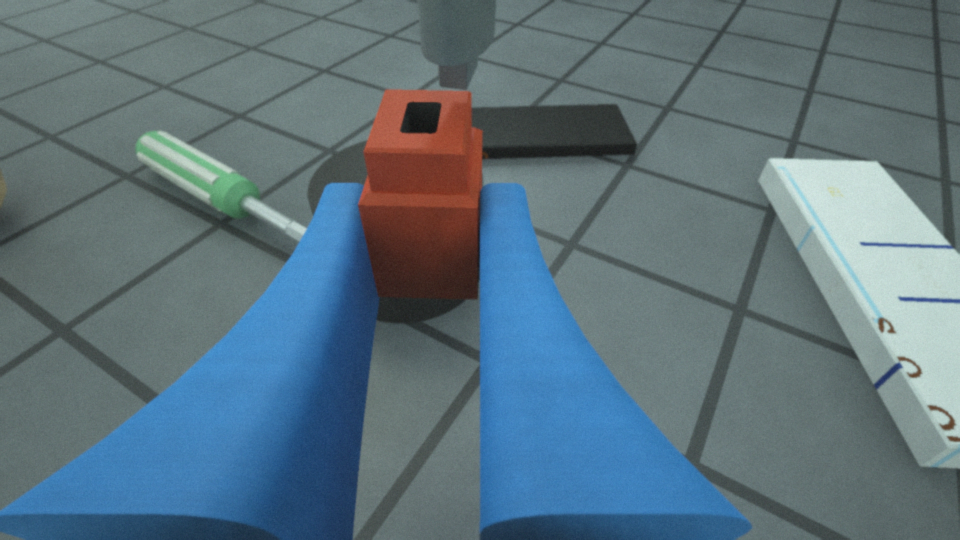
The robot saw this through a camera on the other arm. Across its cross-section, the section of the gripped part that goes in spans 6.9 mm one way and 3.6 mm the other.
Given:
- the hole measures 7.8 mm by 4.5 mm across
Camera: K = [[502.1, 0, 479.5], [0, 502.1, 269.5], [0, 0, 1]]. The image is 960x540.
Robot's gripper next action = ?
Roll the gripped part 10 deg counterclockwise, as seen from its top. Shift the gripped part 5.1 mm left and 4.3 mm to the near side. Then guide it straight in.

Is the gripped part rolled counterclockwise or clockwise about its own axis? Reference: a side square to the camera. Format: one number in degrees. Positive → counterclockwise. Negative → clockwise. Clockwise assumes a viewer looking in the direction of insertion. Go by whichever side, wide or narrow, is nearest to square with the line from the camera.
-14

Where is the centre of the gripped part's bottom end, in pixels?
(459, 76)

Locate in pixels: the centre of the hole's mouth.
(421, 117)

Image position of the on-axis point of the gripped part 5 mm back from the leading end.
(458, 36)

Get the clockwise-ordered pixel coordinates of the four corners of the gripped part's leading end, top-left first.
(452, 62), (478, 65), (467, 90), (438, 87)

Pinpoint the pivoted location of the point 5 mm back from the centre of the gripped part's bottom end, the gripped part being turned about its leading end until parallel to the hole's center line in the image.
(458, 36)

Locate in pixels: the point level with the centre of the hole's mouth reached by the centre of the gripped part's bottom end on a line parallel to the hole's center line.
(459, 99)
